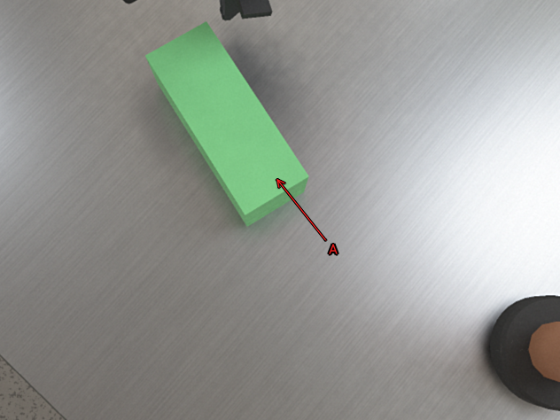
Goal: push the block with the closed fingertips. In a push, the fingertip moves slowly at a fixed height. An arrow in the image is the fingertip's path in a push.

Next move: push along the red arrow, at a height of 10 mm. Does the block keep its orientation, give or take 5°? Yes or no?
Yes
